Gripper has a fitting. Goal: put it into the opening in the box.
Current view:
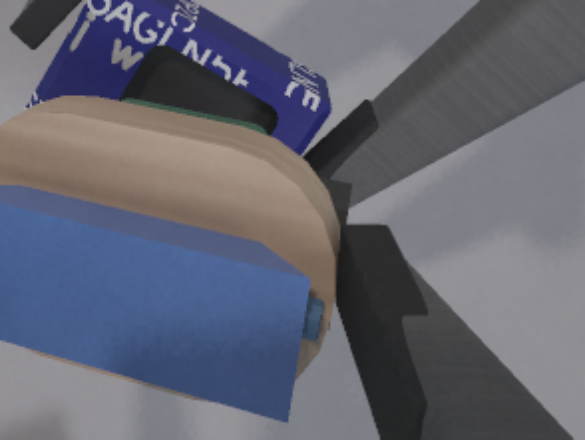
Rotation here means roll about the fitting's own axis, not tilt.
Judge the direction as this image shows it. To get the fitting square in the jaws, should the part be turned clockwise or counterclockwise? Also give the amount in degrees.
6 degrees counterclockwise
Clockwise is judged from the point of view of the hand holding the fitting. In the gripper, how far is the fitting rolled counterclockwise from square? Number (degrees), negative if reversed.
-6
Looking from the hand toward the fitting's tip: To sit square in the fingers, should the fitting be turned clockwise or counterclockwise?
Counterclockwise
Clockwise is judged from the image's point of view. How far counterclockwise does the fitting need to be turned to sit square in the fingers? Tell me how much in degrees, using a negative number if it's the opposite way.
6
